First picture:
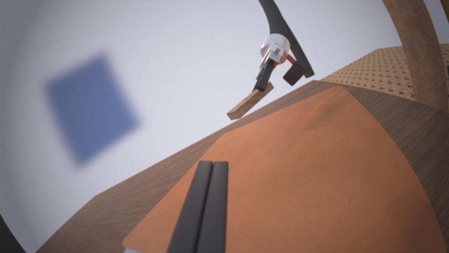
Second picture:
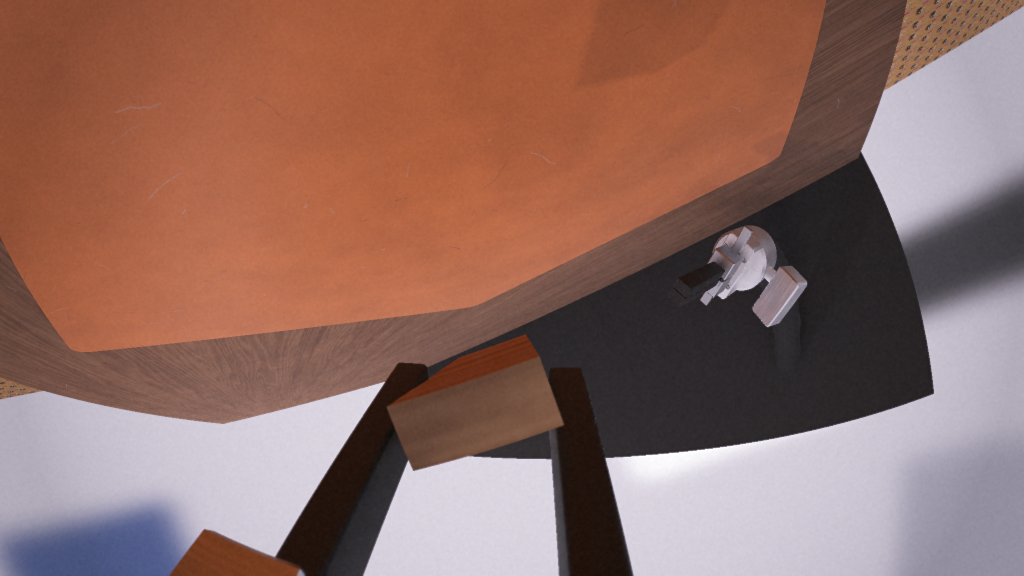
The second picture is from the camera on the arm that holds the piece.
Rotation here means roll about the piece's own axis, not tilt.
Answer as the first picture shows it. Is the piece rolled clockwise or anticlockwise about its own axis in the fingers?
Clockwise
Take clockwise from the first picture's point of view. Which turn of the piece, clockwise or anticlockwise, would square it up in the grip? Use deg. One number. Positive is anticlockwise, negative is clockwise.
20
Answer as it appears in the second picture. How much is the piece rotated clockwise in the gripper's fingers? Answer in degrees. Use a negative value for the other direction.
-20
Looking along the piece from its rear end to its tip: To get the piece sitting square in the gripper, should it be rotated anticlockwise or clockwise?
Clockwise
